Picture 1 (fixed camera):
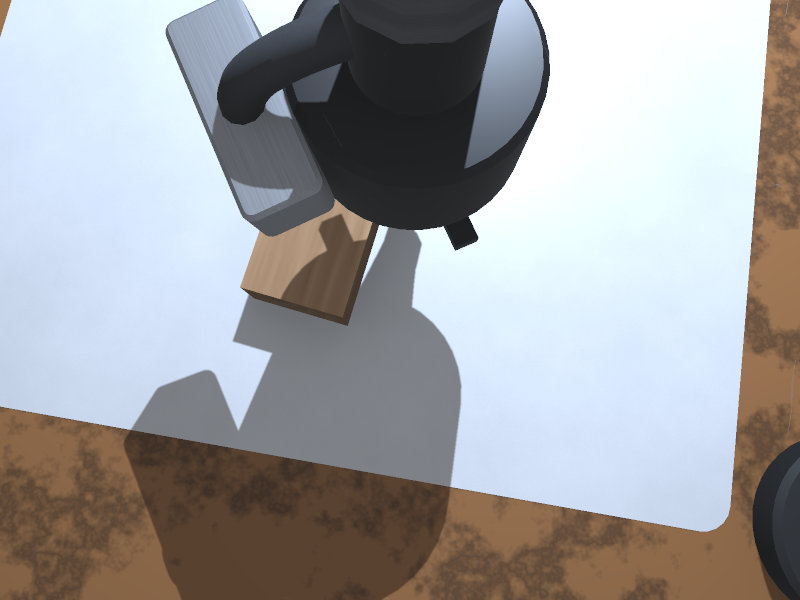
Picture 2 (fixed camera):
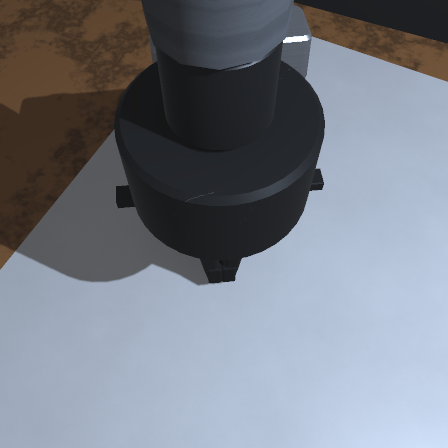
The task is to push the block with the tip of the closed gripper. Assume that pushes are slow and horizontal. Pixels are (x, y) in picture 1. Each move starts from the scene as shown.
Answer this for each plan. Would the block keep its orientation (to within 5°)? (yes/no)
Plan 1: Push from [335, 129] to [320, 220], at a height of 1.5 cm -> yes
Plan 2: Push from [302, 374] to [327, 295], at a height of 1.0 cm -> no
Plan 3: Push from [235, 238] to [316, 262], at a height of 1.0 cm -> no
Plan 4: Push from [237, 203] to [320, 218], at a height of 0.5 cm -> no
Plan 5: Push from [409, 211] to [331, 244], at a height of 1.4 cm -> no
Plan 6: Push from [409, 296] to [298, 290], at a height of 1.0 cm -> no
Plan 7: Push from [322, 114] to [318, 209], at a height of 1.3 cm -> yes
